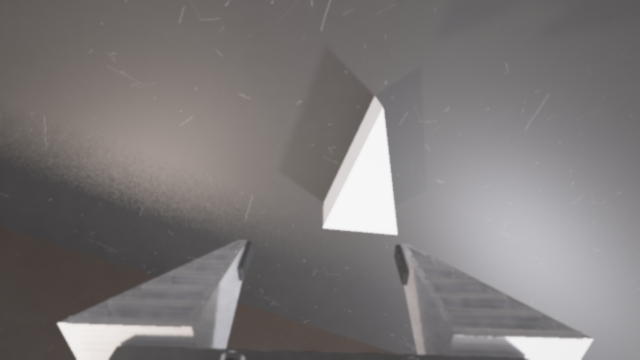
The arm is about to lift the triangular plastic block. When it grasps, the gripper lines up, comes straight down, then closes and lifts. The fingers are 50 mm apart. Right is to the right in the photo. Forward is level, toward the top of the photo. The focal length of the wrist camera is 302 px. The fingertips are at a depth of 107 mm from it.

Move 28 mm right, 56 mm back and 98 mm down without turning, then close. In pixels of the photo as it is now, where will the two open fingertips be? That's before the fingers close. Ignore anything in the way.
(328, 221) and (397, 223)

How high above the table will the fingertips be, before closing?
19 mm

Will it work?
No.

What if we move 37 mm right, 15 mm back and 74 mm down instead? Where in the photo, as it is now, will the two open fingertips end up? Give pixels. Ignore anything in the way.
(345, 187) and (430, 189)

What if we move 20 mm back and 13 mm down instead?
(264, 263) and (383, 266)

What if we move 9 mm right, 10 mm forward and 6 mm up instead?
(274, 235) and (431, 239)

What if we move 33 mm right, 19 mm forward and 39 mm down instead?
(343, 156) and (458, 158)
